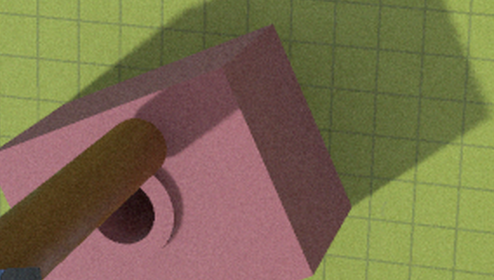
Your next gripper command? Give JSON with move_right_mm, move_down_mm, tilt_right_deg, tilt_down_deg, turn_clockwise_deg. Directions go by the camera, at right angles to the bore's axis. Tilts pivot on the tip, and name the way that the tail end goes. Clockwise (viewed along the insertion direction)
{"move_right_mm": -4.0, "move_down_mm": 12.8, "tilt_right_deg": 0, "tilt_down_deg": 0, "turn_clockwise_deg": 0}
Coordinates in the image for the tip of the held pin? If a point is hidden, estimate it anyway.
(137, 147)
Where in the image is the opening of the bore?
(122, 212)
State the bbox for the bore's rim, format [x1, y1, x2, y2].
[91, 181, 154, 244]
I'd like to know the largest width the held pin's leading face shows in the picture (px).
61 px
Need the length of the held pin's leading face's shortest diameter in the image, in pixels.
55 px
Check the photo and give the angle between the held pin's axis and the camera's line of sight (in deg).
28°
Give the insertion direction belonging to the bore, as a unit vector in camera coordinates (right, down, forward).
[0.16, -0.20, 0.97]
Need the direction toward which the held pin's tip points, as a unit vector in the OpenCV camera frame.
[0.16, -0.20, 0.97]
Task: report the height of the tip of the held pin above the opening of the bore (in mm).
2.0 mm
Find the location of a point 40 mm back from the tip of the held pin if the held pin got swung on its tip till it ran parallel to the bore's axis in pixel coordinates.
(31, 239)
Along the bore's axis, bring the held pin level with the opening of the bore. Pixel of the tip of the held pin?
(142, 143)
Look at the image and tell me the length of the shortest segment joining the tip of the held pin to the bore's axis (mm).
13.4 mm
